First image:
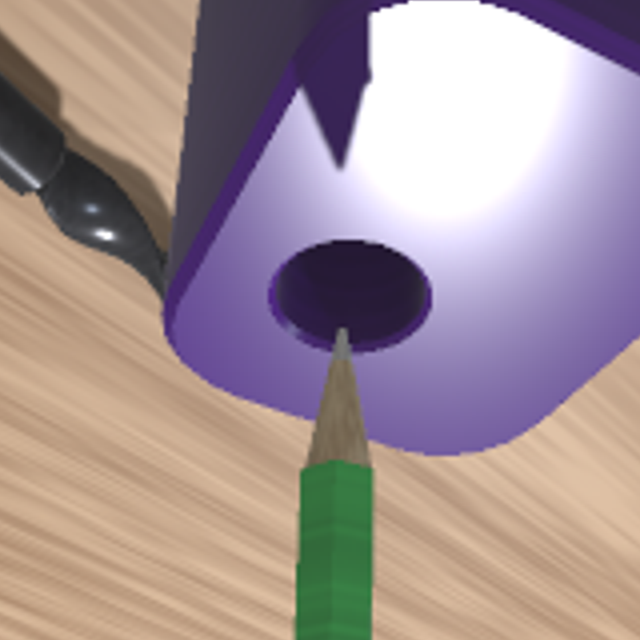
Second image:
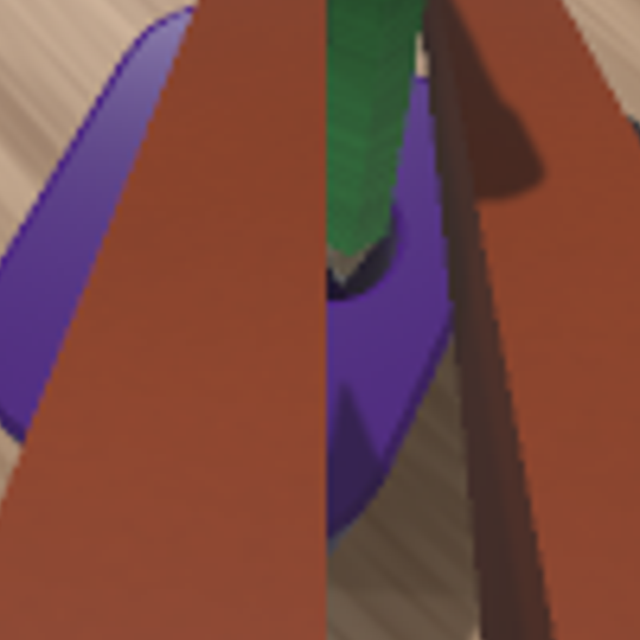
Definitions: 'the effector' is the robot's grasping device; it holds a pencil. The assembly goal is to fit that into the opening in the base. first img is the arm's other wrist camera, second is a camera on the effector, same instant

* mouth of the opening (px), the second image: (328, 232)
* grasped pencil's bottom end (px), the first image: (342, 330)
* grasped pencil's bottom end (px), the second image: (341, 280)
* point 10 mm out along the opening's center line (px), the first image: (345, 386)
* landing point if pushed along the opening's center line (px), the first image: (347, 239)
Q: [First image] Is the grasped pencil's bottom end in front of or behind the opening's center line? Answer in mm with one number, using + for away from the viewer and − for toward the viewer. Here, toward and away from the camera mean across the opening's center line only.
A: -8
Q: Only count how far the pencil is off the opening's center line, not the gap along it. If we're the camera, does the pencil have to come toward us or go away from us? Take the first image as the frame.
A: away from us
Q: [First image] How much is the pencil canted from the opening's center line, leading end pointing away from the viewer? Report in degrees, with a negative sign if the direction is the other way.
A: -6
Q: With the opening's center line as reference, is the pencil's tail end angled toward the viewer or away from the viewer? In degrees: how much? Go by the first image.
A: away, 6°
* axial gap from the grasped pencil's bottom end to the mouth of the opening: 10 mm
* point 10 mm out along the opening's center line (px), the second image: (334, 201)
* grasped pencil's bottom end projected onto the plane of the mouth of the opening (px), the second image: (334, 307)
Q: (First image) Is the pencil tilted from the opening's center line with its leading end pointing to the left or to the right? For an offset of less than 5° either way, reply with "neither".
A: neither
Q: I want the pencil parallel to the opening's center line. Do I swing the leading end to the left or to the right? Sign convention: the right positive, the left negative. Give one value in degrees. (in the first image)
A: 1
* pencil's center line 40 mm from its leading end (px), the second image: (365, 67)
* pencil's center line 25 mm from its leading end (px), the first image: (334, 599)
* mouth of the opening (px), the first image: (349, 300)
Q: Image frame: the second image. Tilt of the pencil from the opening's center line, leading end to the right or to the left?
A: right
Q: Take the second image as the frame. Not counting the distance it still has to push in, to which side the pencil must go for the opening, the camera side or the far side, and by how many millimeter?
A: To the far side, 8 mm.
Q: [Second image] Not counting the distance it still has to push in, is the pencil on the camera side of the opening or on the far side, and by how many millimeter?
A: On the camera side, 8 mm.
